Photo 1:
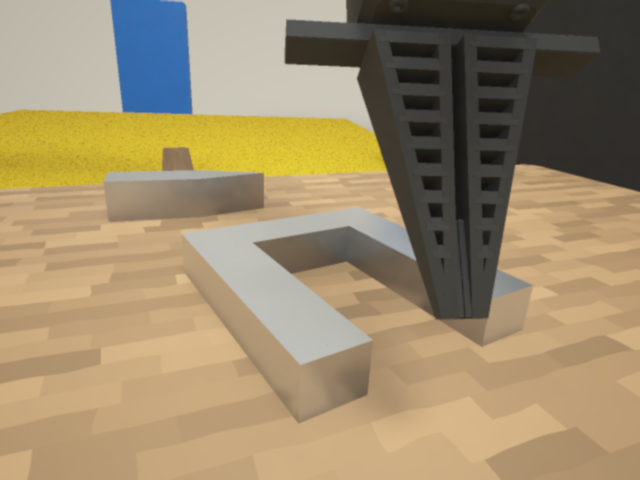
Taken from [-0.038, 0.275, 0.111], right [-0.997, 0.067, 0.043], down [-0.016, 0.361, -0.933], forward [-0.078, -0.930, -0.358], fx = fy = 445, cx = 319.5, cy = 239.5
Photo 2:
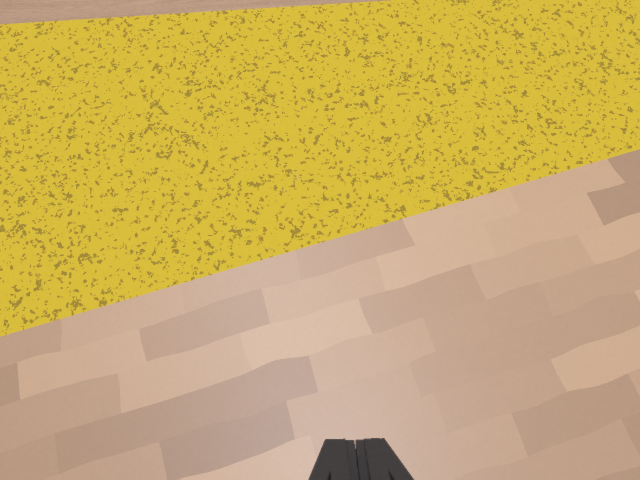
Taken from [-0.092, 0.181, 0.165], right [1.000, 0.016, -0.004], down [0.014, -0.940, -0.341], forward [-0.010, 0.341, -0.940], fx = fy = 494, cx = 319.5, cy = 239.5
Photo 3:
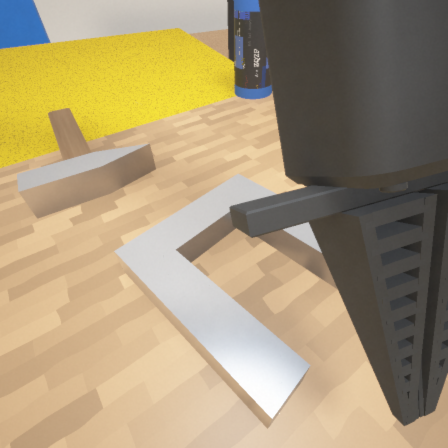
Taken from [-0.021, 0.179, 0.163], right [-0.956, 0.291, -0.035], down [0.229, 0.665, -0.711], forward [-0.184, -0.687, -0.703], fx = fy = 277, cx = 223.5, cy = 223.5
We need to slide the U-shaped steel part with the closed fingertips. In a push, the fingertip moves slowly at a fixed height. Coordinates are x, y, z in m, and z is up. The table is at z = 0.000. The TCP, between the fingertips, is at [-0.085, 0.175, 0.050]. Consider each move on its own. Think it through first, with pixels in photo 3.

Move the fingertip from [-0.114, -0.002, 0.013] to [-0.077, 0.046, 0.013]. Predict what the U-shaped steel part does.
Center of mass: [237, 255]
Path: [270, 184] to [251, 231]
Looking along the push, its line passes 0.003 m left of the center of mass.
That leaves almost no lever to turn it.
Answer: It slides along with almost no turn.

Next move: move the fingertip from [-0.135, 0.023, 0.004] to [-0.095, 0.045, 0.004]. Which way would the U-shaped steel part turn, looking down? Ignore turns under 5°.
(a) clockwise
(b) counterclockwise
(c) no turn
Center of mass: [237, 255]
Path: [303, 204] to [271, 232]
Looking along the push, its line passes 0.001 m right of the center of mass.
That leaves almost no lever to turn it.
Answer: c
